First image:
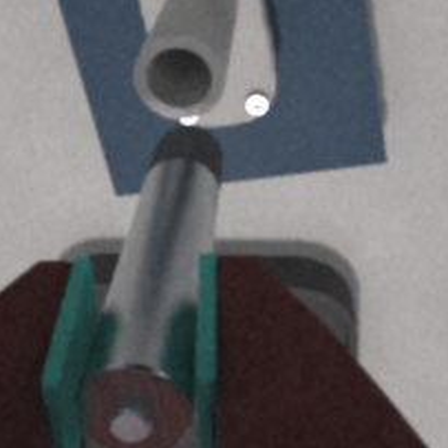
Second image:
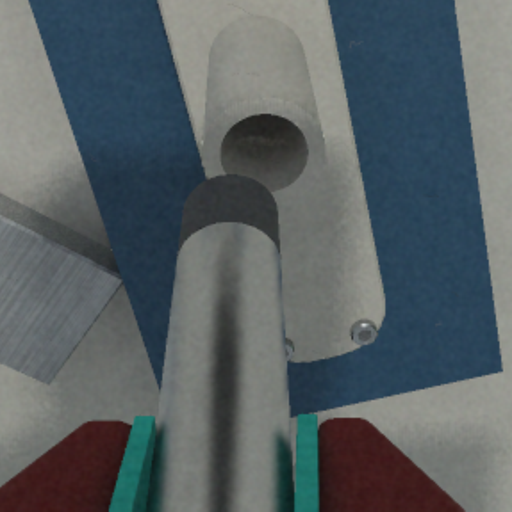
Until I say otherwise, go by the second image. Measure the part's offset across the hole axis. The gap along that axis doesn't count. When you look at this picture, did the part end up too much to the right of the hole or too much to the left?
left
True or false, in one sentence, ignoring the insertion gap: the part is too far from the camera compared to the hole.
False, it is not too far from the camera.
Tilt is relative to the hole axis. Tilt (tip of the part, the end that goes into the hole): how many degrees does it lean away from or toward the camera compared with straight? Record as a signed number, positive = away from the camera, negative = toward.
-2.4°
